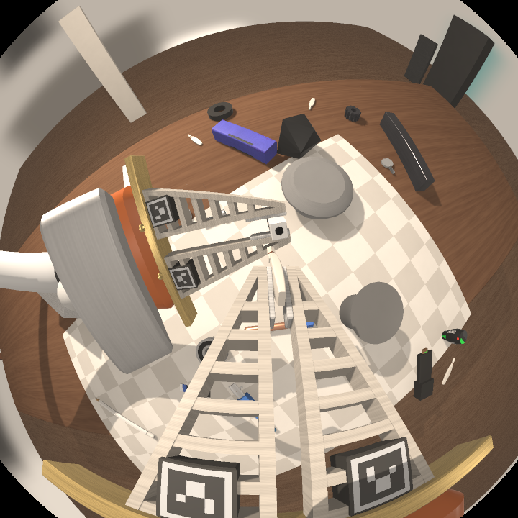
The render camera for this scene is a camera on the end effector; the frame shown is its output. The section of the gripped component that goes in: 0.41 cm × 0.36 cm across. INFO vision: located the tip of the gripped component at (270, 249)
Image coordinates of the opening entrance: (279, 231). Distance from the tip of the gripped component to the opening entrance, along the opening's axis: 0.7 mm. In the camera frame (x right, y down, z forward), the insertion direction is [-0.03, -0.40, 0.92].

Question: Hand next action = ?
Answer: Roll the gripped component 13 degrees anticlockwise, as seen from its rear end. Shift the gripped component 7.1 mm to the right and 7.6 mm toward the viewer. Then guide it straight in.
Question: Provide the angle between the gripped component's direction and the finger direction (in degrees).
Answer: 19
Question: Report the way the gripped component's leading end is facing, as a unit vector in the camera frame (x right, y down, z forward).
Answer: [-0.03, -0.37, 0.93]
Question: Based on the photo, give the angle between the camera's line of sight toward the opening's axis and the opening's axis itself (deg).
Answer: 17
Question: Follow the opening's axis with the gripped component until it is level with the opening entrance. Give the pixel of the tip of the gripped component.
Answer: (270, 249)
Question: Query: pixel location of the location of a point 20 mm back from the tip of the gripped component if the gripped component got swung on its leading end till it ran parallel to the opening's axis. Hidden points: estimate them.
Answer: (274, 266)
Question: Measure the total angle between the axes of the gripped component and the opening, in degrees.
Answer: 1
